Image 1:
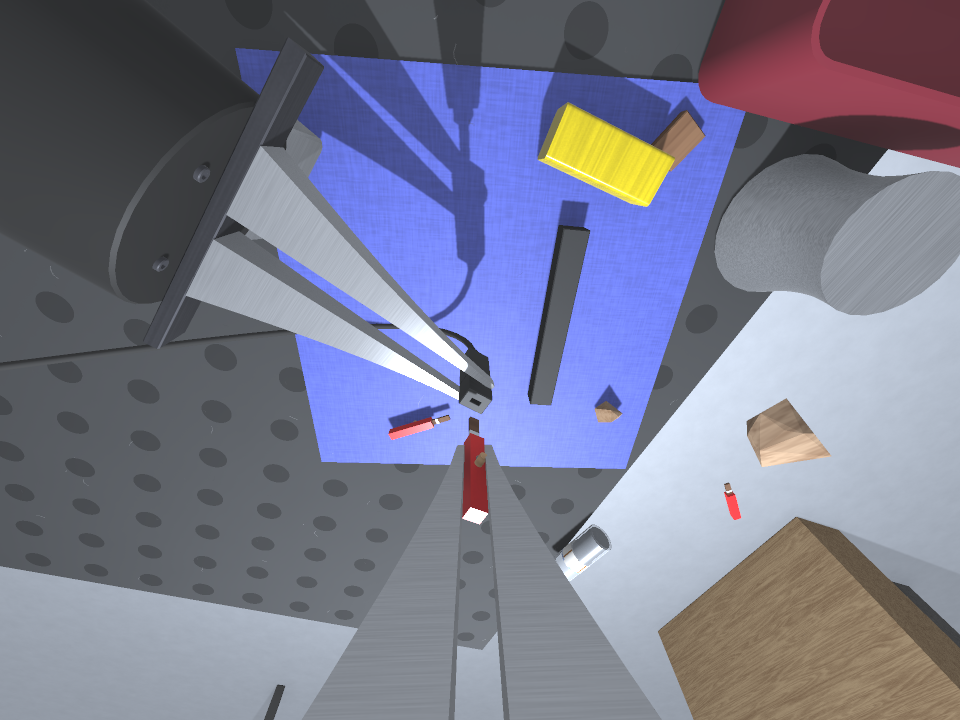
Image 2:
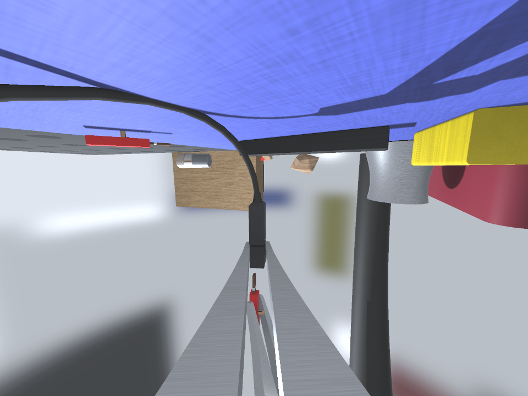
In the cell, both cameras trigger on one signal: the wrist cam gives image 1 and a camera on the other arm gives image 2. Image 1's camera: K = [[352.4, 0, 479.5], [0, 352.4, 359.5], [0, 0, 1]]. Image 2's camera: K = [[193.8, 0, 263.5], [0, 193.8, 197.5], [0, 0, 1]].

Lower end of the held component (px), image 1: [473, 419]
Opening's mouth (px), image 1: [475, 402]
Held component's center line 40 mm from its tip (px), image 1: [474, 493]
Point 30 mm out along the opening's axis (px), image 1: [476, 448]
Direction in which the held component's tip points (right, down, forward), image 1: [-0.03, -0.47, 0.88]
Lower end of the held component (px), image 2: [254, 274]
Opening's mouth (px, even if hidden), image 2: [258, 264]
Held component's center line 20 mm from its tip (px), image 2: [254, 300]
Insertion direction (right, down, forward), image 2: [-0.01, -0.99, -0.16]
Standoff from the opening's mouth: 8 mm
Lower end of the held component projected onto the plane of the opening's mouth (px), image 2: [253, 263]
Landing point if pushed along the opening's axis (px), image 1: [473, 407]
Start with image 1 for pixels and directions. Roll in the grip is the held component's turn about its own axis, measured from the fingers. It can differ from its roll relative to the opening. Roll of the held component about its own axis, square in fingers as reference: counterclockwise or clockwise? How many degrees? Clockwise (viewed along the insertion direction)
Hard to tell from this view: somewhere between 44 deg clockwise and 13 deg clockwise. I'd look again from closer, or from another side.
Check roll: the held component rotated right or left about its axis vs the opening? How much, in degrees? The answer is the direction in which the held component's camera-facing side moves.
Hard to tell from this view: probably between 23 deg left and 7 deg right. I'd look again from closer, or from another side.
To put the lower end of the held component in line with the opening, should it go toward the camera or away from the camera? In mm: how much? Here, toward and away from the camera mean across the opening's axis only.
Toward, 3 mm
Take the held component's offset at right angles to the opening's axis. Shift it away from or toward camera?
Toward
